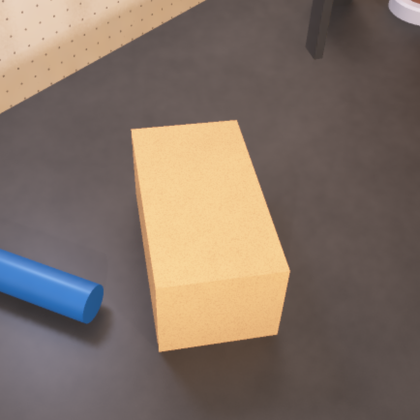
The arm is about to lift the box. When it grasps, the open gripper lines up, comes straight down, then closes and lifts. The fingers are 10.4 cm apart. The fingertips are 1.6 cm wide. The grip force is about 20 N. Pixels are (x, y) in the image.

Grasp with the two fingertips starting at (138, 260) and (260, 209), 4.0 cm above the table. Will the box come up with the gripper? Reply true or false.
true
